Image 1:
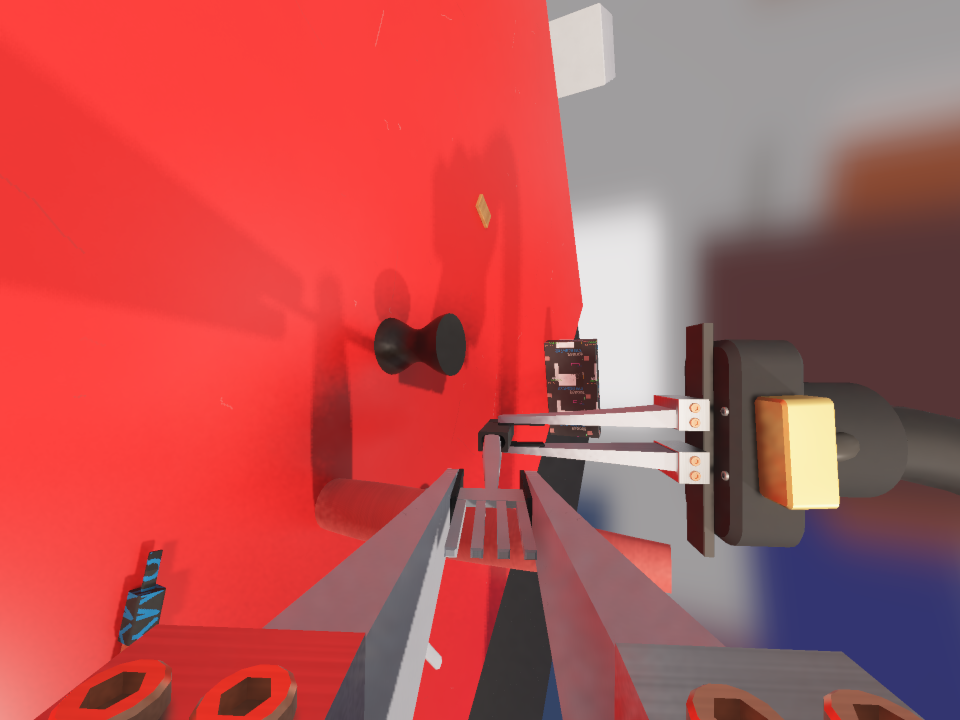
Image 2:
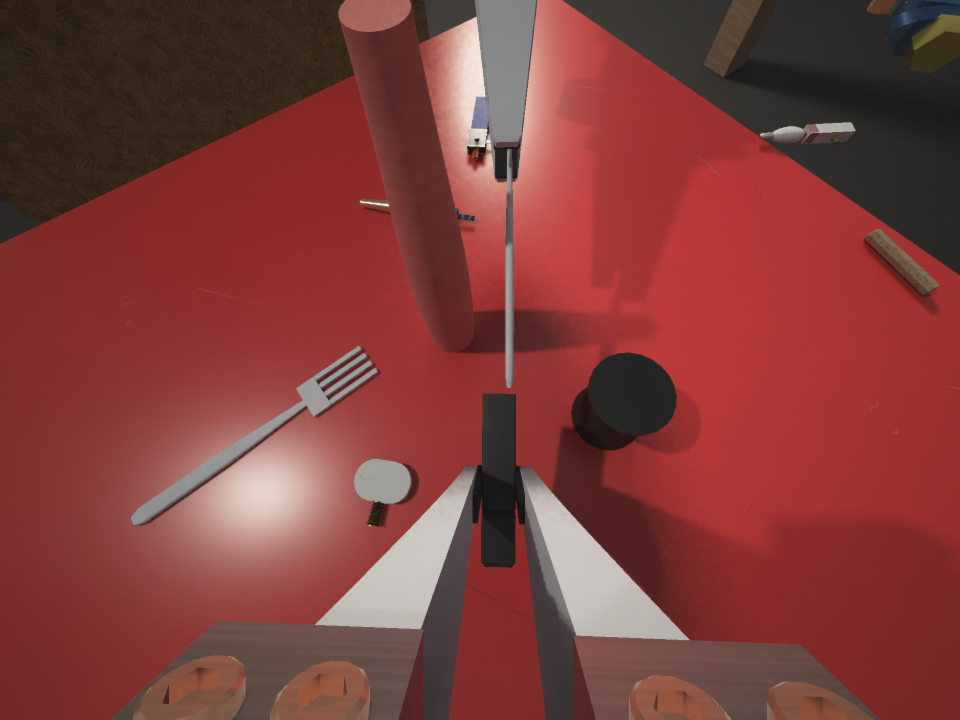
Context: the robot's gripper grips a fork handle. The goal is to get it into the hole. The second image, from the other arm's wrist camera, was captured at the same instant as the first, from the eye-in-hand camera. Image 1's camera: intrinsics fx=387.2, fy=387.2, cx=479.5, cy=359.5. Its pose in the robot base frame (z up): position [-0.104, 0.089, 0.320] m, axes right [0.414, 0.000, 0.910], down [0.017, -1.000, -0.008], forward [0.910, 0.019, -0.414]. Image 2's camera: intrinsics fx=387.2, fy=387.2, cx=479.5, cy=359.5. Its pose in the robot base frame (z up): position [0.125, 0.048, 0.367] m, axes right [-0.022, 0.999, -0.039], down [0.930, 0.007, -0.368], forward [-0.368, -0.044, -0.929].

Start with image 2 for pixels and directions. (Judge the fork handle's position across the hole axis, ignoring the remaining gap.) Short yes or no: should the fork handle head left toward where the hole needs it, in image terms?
Yes
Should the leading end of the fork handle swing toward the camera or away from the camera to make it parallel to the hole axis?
Toward
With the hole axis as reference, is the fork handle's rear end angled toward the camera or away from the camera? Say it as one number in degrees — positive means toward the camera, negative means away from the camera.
6
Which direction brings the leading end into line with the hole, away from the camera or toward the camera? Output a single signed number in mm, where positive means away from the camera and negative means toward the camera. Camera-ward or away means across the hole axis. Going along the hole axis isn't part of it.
-0.2
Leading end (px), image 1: [492, 436]
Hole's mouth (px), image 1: [492, 442]
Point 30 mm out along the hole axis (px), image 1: [485, 454]
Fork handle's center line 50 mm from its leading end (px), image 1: [491, 459]
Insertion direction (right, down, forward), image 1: [0.15, 0.02, 0.99]
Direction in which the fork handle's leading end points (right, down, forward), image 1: [0.03, 0.01, 1.00]
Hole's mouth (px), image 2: [499, 393]
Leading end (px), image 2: [509, 387]
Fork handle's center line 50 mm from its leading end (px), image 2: [509, 239]
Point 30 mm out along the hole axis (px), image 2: [499, 307]
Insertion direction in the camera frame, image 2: [-0.01, 1.00, -0.10]
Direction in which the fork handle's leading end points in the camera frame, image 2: [0.00, 1.00, 0.02]
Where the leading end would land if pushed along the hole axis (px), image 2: [509, 394]
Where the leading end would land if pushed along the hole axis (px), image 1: [492, 435]
